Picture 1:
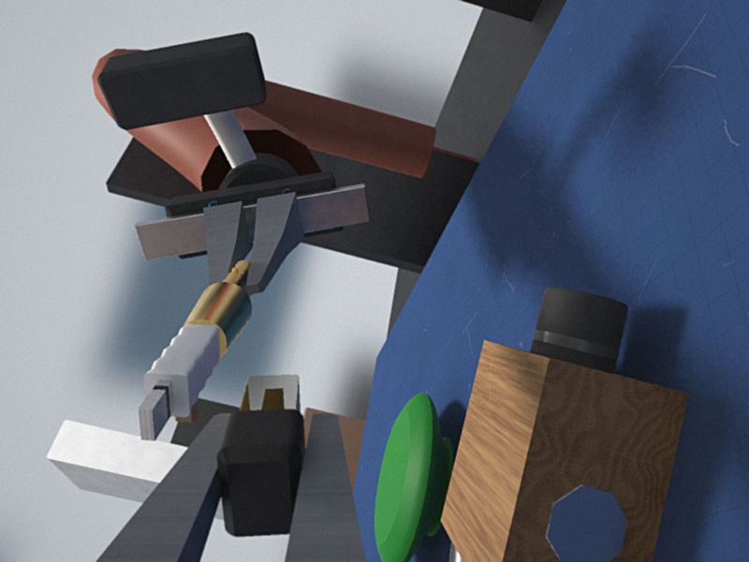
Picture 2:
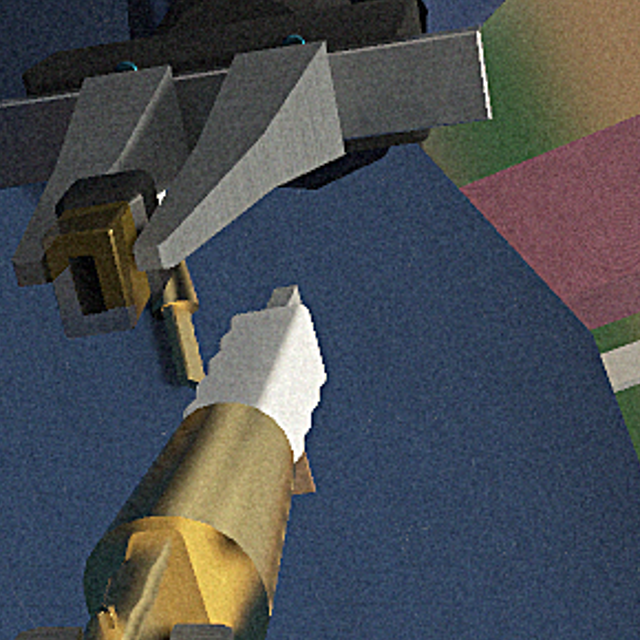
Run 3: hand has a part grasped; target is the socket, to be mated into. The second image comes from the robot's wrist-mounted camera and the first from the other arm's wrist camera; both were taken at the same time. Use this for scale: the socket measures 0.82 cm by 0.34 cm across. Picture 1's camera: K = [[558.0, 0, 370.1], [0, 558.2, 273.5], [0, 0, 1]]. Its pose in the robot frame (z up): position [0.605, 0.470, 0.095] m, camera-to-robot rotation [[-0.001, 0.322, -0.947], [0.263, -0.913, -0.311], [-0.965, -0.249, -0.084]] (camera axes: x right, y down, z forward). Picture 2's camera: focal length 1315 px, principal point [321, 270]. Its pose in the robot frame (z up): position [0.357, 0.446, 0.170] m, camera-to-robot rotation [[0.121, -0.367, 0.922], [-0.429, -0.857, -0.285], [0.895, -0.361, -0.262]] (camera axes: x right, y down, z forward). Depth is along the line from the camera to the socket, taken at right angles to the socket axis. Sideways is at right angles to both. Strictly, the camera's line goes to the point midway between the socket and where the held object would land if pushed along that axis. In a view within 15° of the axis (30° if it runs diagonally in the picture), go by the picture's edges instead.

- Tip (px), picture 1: [146, 425]
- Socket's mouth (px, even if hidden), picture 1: [275, 406]
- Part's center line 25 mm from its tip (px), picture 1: [187, 365]
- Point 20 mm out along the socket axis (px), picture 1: [283, 357]
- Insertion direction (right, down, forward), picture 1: [0.07, 0.34, -0.94]
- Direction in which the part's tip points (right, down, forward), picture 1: [-0.02, 0.33, -0.94]
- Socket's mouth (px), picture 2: [87, 285]
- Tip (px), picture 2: [293, 313]
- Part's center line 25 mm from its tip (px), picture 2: [256, 402]
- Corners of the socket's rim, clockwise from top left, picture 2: [67, 257], [92, 254], [107, 312], [82, 315]
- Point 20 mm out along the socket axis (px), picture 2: [49, 345]
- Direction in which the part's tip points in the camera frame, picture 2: [0.14, -0.36, 0.92]
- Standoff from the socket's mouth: 4.8 mm
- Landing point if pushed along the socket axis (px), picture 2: [296, 299]
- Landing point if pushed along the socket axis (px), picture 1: [138, 440]
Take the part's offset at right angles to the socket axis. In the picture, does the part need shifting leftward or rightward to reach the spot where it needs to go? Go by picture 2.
It needs shifting leftward.
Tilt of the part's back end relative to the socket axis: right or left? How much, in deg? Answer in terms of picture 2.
4° left
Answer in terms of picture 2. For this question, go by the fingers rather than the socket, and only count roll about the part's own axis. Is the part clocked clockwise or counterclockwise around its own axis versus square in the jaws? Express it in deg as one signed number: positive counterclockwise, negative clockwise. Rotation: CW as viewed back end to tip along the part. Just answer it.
+12
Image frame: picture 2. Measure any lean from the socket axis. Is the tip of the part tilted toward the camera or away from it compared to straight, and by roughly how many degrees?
Toward the camera, 3°
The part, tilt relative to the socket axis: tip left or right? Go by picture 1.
Left
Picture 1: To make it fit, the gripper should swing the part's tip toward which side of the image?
Right
